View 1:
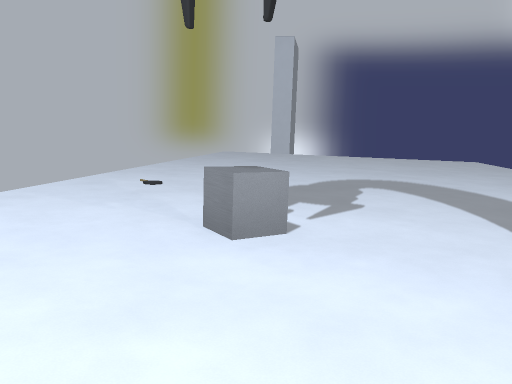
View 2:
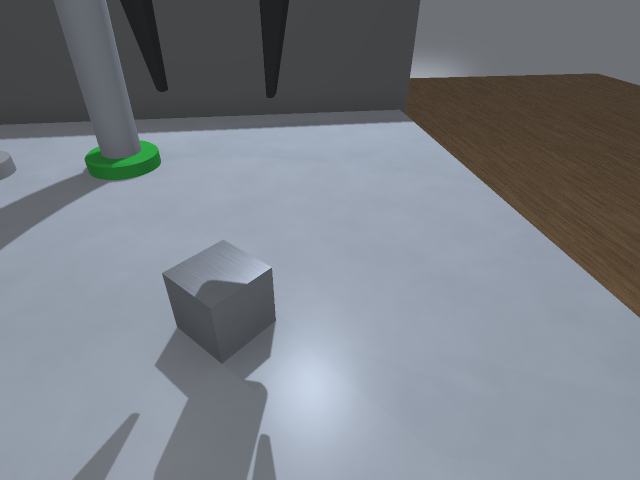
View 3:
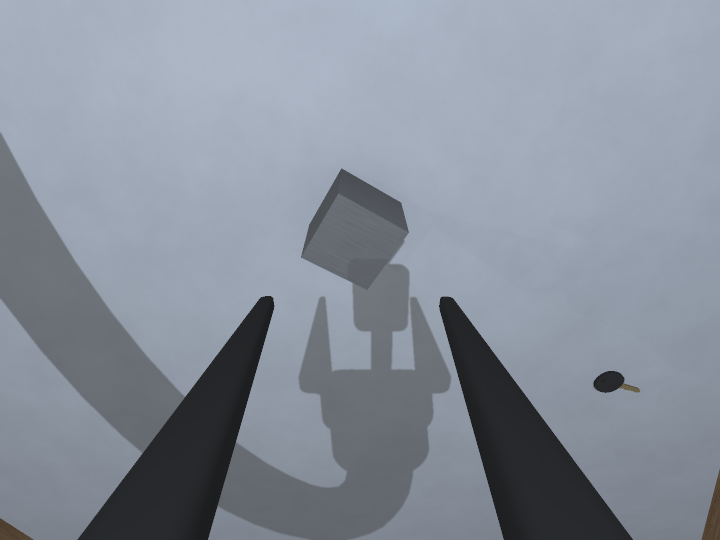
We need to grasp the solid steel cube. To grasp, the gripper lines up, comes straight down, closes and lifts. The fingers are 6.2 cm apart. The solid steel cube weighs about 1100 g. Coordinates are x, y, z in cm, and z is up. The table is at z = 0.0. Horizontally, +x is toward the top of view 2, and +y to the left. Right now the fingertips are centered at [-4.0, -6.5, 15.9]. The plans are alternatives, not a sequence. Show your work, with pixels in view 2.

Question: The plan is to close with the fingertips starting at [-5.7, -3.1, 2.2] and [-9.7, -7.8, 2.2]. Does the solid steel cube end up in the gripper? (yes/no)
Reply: Open fingertips: [190, 288] and [246, 328]
Their height above the table: 2.2 cm
Way in: clear.
The fingers overlap it by 2.9 cm from their tips.
Width at the pads: 5.1 cm
Once gripped, the pads press on it head-on.
Weight: about 1100 g
Center of mass: [222, 298], 0.6 cm horizontally from the middle of where it's gripped
The pads can hold that.
Answer: yes

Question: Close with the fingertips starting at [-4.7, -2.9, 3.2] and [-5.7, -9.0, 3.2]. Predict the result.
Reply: Open fingertips: [189, 270] and [269, 279]
Their height above the table: 3.2 cm
Way in: clear.
The fingers overlap it by 2.0 cm from their tips.
They meet a corner or a slope.
That's too steep for friction to hold.
Answer: It slips out as the fingers close.
